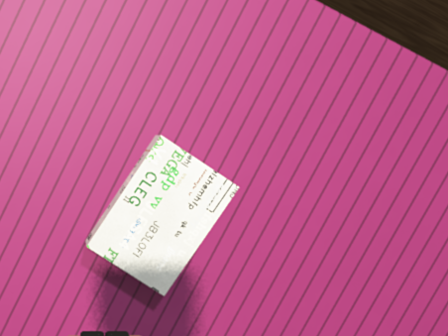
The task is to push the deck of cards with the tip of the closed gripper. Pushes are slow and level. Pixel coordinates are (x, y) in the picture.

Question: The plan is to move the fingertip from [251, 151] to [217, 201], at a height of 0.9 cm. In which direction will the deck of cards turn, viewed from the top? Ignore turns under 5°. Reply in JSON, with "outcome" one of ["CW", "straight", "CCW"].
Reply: {"outcome": "CW"}
